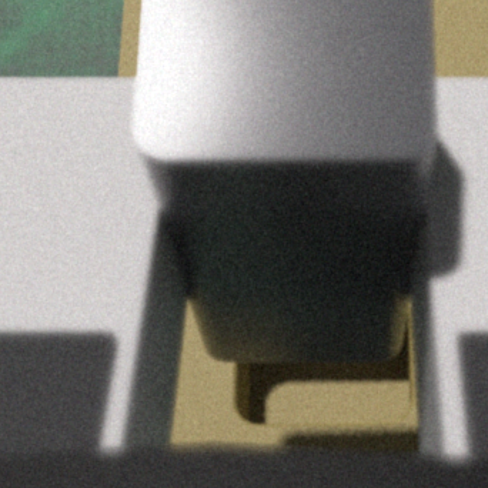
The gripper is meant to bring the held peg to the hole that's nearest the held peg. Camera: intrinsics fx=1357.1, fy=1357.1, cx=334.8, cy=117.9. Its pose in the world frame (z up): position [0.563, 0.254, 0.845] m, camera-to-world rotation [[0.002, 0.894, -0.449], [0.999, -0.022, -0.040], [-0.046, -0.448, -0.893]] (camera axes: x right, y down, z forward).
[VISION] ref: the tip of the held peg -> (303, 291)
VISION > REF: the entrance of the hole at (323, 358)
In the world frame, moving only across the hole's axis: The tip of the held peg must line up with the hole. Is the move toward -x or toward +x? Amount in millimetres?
1.5 mm -x
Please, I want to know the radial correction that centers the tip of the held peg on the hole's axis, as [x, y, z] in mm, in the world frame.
[-1.5, 0.3, 0.0]
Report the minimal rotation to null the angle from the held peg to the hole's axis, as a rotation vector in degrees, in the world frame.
[3, -2, 0]
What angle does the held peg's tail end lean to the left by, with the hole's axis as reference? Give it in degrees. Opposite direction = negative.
-2.2
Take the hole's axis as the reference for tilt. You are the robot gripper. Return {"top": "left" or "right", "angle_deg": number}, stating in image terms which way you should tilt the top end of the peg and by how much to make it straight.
{"top": "left", "angle_deg": 2.2}
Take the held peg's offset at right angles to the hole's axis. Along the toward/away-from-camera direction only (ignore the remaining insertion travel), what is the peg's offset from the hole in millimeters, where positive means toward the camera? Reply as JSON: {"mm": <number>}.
{"mm": 1.4}
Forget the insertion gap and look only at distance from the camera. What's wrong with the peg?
Too close to the camera.
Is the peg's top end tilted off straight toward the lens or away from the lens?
Toward the lens, 2.3 degrees.
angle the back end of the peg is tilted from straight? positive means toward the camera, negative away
+2.3°
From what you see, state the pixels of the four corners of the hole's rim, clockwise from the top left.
(238, 297), (408, 294), (411, 421), (234, 424)
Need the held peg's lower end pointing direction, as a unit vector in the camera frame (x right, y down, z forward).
[0.00, 0.42, 0.91]
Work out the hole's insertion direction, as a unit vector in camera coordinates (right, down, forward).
[0.05, 0.45, 0.89]
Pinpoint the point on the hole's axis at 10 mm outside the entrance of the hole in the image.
(316, 323)
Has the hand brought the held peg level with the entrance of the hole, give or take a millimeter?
No
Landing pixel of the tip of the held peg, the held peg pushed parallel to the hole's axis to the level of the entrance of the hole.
(319, 373)
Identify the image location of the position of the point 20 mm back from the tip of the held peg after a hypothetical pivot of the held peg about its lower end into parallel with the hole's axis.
(281, 182)
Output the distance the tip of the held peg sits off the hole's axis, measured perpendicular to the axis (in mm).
1.5
